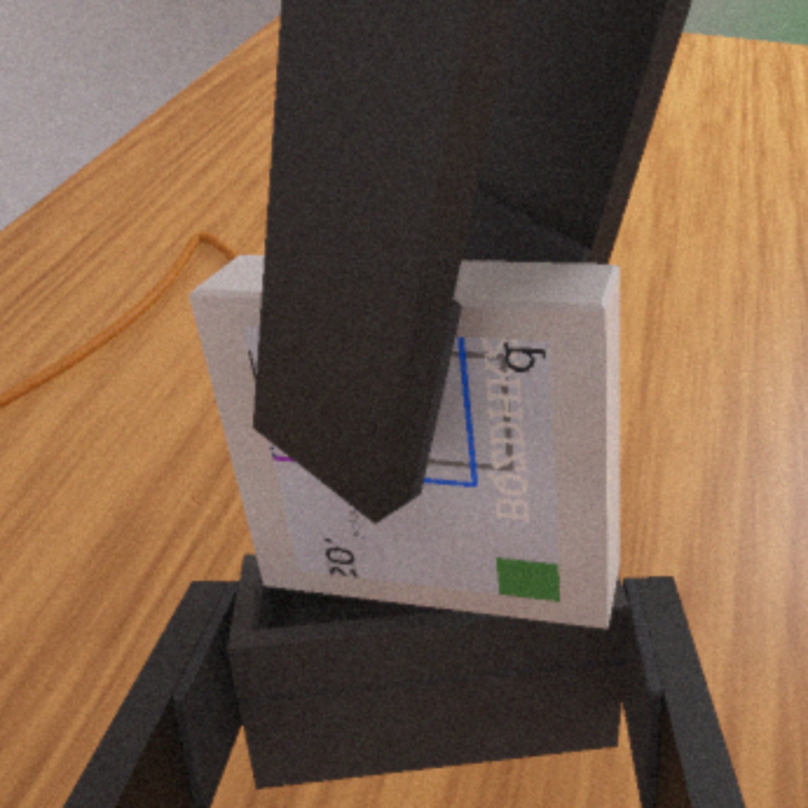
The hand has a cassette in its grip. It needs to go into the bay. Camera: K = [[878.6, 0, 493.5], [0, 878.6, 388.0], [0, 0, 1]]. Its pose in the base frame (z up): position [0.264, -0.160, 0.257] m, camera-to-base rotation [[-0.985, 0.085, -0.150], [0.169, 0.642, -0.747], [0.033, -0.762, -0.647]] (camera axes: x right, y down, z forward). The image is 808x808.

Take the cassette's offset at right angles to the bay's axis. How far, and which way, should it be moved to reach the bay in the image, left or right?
1.9 mm left
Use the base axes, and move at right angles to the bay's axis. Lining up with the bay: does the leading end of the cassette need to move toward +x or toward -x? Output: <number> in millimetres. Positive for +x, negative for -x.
1.3
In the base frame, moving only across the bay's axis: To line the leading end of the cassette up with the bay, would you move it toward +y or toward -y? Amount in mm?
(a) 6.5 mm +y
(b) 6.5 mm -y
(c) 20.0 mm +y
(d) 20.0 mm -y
b
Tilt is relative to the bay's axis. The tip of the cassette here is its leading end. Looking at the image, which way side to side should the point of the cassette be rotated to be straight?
Left
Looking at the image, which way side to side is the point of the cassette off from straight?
Right
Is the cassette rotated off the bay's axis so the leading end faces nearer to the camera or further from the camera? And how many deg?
0 degrees
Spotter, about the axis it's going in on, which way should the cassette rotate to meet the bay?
Counterclockwise
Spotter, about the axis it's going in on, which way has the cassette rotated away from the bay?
Clockwise
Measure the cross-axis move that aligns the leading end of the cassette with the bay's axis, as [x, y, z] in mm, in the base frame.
[1.3, -6.5, -1.3]
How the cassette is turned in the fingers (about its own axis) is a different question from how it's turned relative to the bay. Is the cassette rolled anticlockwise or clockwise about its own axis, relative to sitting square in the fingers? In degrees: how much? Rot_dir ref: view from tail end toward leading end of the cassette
24 degrees anticlockwise
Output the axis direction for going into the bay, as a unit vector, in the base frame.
[0.00, 0.20, -0.98]
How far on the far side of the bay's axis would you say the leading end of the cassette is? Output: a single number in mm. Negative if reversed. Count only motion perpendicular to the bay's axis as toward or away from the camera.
-6.4
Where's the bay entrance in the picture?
(429, 578)
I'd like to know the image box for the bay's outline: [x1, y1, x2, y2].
[256, 537, 601, 625]
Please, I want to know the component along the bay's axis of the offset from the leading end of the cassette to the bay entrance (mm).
5.4
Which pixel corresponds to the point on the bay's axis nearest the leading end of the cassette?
(428, 554)
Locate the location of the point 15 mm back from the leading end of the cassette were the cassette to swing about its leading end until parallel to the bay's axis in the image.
(437, 505)
